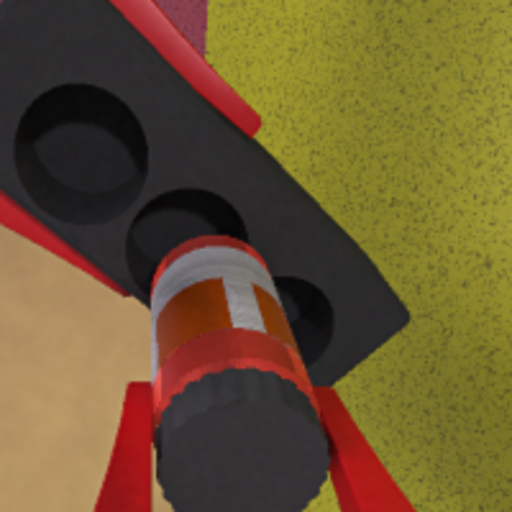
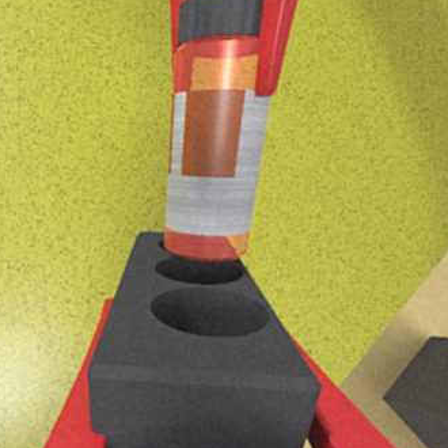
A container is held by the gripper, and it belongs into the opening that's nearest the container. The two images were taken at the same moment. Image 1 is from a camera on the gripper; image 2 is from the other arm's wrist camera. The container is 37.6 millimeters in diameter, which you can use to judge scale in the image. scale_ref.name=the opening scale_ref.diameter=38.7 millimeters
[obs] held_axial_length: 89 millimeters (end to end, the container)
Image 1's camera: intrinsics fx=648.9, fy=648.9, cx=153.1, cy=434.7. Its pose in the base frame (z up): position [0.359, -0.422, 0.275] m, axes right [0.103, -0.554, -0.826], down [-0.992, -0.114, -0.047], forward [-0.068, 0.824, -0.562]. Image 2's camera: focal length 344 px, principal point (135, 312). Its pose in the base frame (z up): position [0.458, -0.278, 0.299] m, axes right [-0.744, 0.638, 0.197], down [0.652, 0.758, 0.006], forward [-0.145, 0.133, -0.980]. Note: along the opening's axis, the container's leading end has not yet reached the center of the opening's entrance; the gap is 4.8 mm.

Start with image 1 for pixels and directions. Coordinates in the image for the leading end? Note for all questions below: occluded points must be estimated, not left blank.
(210, 291)
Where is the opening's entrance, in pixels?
(187, 251)
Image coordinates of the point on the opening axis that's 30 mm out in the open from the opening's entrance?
(191, 291)
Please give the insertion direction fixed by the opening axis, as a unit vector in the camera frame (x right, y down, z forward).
[0.00, -0.59, 0.80]
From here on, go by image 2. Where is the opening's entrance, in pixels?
(198, 269)
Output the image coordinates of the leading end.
(204, 250)
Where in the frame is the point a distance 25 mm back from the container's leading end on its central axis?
(210, 194)
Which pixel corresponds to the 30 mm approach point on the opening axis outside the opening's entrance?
(205, 198)
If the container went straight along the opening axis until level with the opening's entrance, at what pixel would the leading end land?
(203, 260)
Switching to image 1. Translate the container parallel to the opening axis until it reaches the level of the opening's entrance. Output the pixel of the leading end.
(209, 285)
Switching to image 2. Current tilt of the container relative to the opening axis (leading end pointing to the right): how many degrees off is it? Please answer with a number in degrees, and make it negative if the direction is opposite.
0.0
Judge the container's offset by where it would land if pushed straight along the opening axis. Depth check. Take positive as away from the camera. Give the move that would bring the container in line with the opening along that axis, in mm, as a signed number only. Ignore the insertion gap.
-13.4
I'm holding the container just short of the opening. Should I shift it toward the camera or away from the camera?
I should shift it toward the camera.
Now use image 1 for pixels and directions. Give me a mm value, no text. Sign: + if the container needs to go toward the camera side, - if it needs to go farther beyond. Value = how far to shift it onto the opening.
12.4
